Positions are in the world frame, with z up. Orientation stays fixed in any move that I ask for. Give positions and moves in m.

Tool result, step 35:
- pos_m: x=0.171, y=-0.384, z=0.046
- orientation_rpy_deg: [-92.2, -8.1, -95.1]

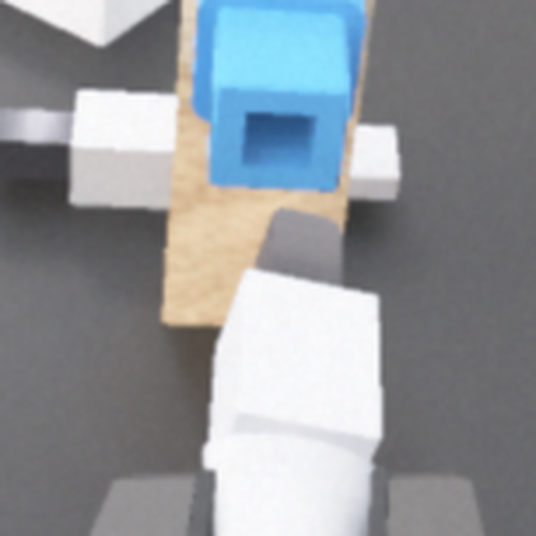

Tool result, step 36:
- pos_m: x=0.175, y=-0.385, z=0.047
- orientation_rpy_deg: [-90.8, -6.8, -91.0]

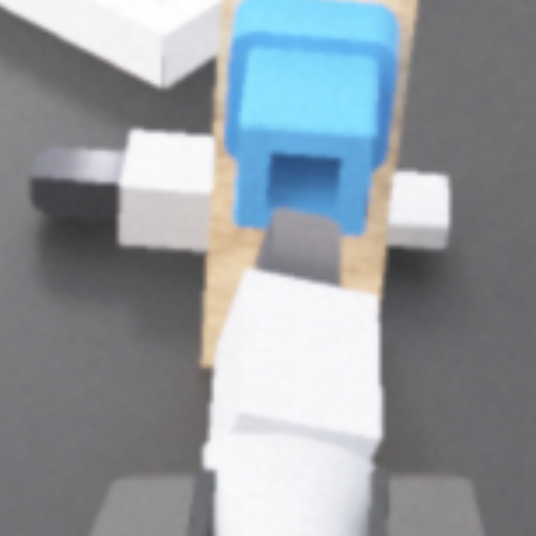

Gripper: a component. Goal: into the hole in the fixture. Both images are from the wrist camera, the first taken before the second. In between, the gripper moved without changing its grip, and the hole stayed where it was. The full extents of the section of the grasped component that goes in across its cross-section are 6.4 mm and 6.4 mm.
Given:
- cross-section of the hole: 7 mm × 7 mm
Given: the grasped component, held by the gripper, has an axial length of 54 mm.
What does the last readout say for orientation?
[-90.8, -6.8, -91.0]
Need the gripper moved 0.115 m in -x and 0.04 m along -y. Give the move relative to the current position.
x=-0.115, y=-0.040, z=0.000
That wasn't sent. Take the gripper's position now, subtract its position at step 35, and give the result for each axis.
x=0.004, y=-0.001, z=0.001
